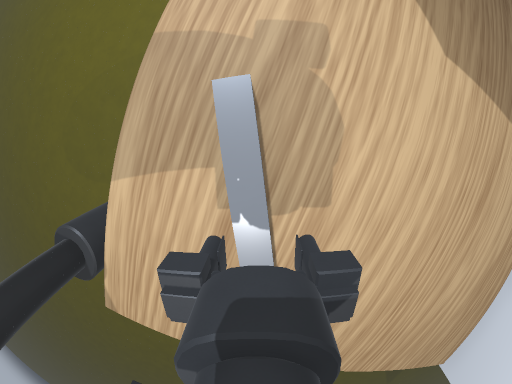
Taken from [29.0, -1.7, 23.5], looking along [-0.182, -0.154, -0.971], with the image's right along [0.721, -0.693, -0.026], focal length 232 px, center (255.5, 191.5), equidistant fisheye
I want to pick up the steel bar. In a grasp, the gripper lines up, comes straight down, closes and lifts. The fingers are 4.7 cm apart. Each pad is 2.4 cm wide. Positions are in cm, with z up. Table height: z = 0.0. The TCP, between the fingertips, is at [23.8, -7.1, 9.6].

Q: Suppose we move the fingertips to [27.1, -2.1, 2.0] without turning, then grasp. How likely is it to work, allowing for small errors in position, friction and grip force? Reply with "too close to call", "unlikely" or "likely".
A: unlikely

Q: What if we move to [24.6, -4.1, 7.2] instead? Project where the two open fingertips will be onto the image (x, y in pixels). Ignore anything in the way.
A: [209, 202] and [272, 201]

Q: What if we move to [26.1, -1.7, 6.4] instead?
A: [203, 164] and [265, 162]

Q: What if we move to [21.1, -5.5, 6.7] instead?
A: [195, 240] and [251, 241]

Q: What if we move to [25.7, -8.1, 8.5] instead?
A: [257, 235] and [322, 234]
